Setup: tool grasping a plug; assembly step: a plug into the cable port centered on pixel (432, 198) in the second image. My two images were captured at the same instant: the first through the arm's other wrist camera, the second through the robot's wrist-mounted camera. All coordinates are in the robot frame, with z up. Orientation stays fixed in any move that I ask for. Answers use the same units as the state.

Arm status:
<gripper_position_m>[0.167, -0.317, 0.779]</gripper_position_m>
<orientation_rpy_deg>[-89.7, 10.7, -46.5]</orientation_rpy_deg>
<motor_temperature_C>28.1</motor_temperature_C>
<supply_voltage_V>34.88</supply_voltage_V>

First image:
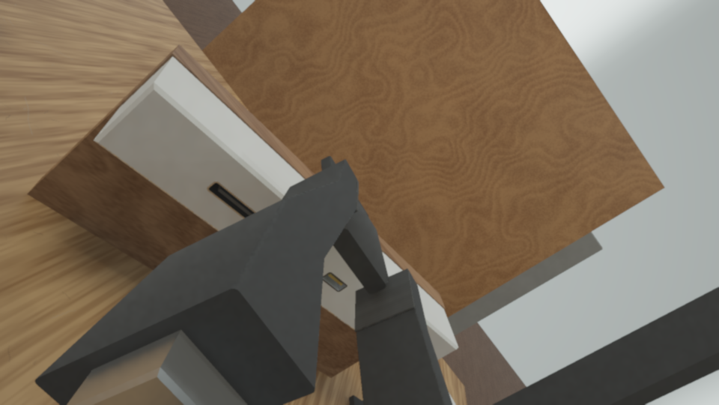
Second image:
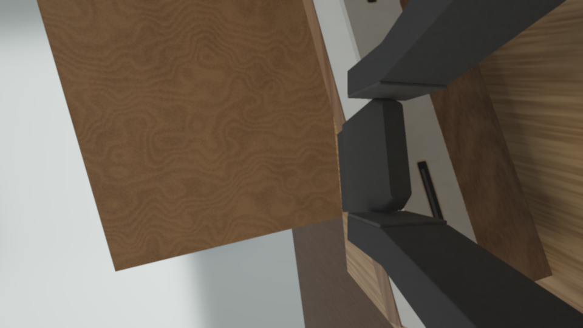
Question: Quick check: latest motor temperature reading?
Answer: 28.1 C
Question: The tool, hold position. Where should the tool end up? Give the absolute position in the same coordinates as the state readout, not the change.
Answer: [0.167, -0.317, 0.779]
